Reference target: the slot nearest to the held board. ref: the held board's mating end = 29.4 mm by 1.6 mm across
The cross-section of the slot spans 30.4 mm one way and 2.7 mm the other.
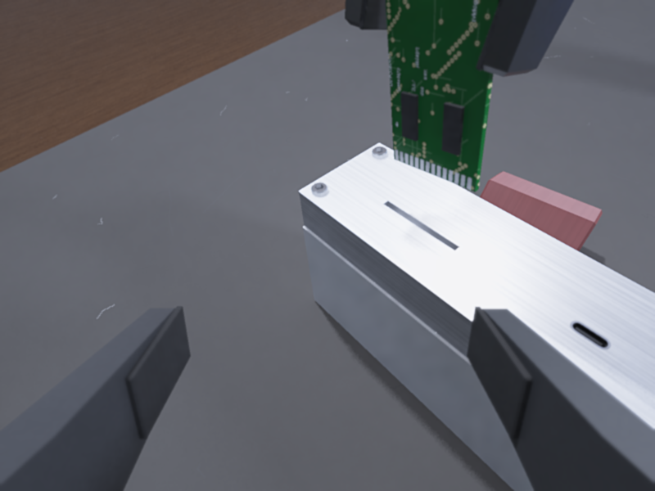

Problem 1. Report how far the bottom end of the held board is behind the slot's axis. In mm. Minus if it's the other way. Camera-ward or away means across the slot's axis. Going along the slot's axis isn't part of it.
2.2
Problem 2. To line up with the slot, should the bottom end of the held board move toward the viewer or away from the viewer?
Toward
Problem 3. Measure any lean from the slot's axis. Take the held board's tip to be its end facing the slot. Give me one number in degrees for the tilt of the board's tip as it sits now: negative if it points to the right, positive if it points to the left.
-7.1°
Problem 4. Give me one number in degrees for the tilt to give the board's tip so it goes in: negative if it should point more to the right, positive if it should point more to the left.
+7.1°
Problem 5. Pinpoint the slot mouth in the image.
x=419, y=224
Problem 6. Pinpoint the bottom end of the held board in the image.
x=432, y=173
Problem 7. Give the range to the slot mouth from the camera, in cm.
13.0 cm
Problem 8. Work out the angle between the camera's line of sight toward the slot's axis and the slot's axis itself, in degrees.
45.2
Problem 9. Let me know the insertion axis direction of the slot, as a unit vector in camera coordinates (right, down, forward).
[0.06, 0.65, 0.75]
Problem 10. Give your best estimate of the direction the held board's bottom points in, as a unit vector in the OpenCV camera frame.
[0.16, 0.71, 0.68]
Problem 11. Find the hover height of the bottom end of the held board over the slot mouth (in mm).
19.3
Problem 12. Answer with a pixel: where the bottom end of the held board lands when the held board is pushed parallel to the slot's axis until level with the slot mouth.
x=424, y=220
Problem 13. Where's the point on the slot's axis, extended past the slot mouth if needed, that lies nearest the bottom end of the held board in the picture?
x=426, y=177
